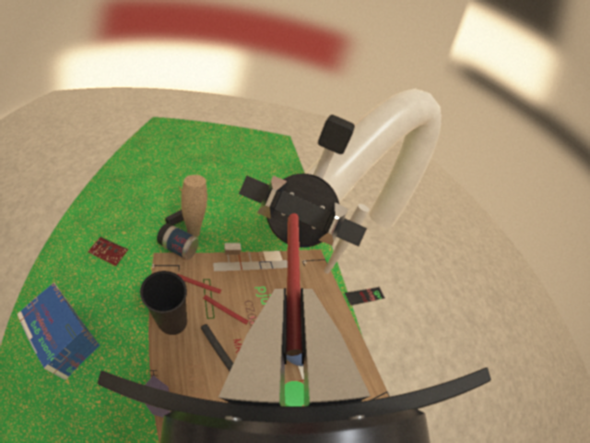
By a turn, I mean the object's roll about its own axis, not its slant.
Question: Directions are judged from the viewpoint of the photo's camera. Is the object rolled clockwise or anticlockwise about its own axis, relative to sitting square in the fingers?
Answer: clockwise
